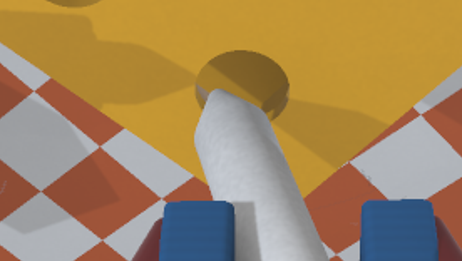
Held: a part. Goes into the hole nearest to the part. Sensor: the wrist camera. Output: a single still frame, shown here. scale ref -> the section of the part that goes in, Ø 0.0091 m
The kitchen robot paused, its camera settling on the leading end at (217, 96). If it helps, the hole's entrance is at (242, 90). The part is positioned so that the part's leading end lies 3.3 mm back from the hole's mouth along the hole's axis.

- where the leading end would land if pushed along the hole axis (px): (219, 81)
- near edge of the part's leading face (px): (218, 88)
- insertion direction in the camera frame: [0.03, -0.65, 0.76]
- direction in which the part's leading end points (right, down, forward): [-0.22, -0.62, 0.75]
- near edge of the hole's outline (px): (245, 50)
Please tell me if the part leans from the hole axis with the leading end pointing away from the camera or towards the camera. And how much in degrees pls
2° away
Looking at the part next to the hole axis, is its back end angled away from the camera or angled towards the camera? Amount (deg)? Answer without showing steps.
2° towards
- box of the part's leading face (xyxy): [208, 88, 226, 104]
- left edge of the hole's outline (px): (194, 87)
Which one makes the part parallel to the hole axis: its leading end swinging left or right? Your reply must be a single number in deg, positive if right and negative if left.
15
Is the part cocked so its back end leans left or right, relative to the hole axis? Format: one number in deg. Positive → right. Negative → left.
15
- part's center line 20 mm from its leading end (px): (256, 195)
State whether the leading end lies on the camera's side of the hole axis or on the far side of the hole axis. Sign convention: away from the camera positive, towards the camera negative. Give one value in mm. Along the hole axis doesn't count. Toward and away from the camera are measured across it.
-1
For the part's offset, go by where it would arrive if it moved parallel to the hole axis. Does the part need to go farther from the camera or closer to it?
Farther from the camera, by 1 mm.
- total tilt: 15°
